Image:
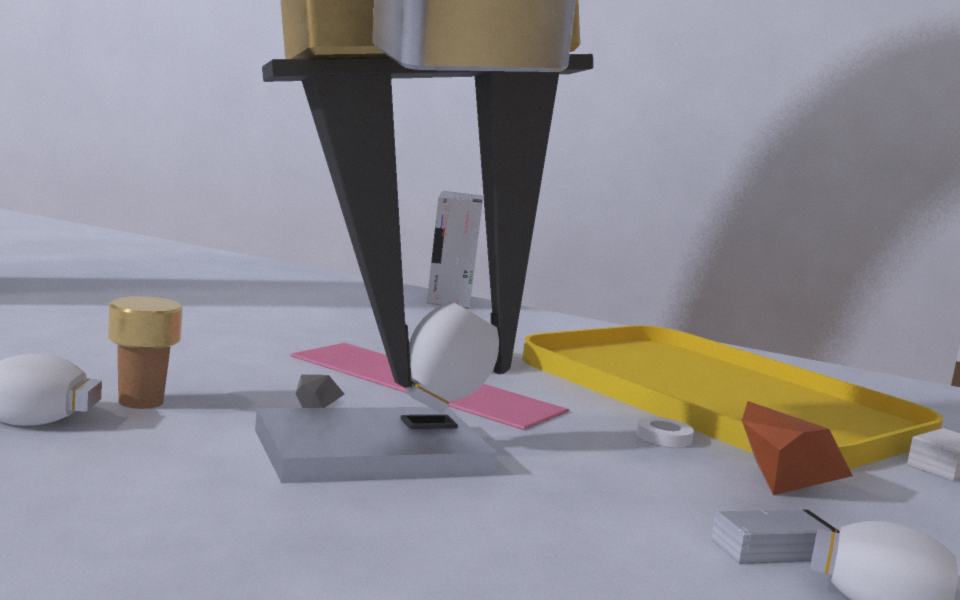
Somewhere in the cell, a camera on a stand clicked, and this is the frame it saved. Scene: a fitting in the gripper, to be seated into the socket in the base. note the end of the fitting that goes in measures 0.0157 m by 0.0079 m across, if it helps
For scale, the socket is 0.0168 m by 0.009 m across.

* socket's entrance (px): (429, 419)
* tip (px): (423, 403)
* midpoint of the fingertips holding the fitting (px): (453, 379)
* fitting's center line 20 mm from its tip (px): (448, 359)
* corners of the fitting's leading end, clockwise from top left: (405, 392), (434, 408), (441, 413), (412, 398)
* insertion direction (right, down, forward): [-0.12, 0.97, 0.19]
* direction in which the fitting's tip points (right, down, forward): [-0.49, 0.87, -0.05]
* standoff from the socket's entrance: 7 mm
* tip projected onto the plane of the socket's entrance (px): (421, 419)
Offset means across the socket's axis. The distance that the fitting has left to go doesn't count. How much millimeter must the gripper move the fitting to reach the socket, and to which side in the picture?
3 mm to the right
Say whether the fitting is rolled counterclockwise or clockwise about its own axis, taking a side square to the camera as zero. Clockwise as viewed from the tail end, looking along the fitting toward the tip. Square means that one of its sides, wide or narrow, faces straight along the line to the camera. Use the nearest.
counterclockwise
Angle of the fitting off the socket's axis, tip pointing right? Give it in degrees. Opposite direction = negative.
-23
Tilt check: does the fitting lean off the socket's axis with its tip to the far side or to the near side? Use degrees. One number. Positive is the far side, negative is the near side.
-13
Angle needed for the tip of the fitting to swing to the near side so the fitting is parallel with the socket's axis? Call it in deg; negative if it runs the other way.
-13
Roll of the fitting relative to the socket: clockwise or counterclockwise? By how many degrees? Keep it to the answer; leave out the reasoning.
counterclockwise, 3 deg
